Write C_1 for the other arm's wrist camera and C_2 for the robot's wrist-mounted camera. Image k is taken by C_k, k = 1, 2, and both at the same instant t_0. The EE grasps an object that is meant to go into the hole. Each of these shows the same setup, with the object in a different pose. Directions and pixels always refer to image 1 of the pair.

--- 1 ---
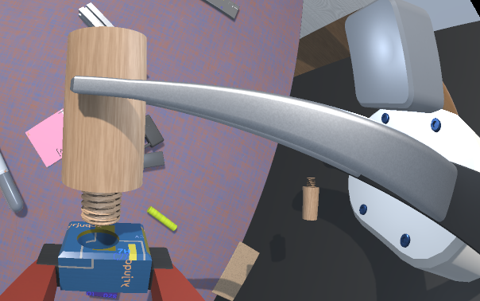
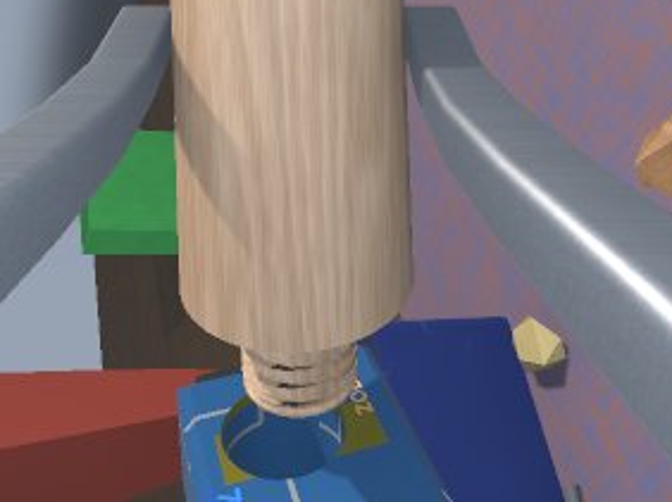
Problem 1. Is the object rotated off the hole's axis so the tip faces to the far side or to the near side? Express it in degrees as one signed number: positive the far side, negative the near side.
0
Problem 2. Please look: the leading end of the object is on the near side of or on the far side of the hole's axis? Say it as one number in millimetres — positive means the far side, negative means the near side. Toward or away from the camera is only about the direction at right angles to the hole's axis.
+2.4
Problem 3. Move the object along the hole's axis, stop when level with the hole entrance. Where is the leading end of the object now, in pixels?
(100, 235)

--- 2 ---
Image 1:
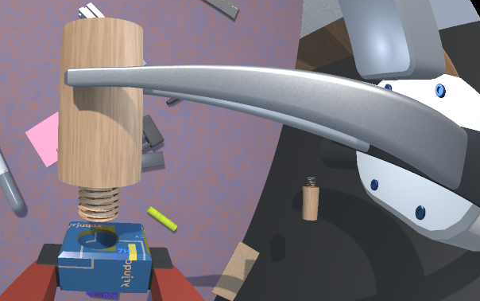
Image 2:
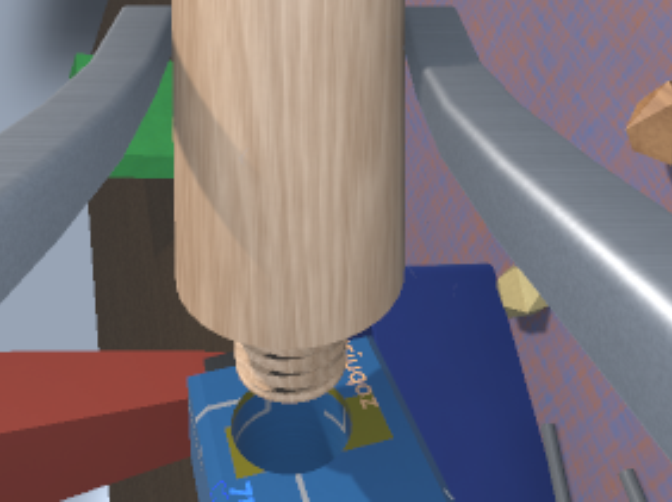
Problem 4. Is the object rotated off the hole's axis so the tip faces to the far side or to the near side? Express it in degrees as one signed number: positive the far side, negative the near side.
0
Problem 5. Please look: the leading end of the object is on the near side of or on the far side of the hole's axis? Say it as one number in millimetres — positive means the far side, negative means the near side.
0.0
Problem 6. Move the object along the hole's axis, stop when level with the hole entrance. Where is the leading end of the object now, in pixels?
(98, 238)

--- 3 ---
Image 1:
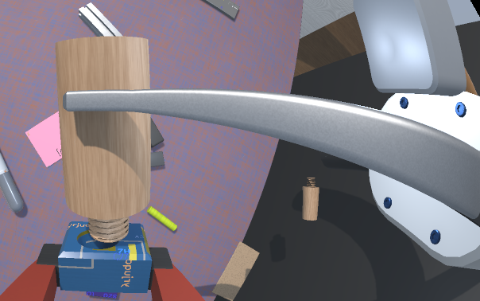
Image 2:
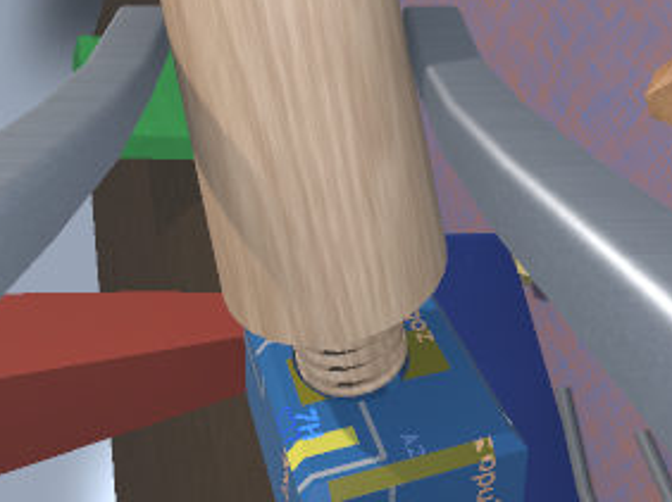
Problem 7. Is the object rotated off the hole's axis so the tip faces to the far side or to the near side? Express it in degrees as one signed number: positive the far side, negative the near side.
+10
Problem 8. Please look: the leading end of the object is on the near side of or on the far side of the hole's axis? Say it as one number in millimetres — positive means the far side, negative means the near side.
-1.2
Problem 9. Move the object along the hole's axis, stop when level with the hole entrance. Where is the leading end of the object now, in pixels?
(108, 240)
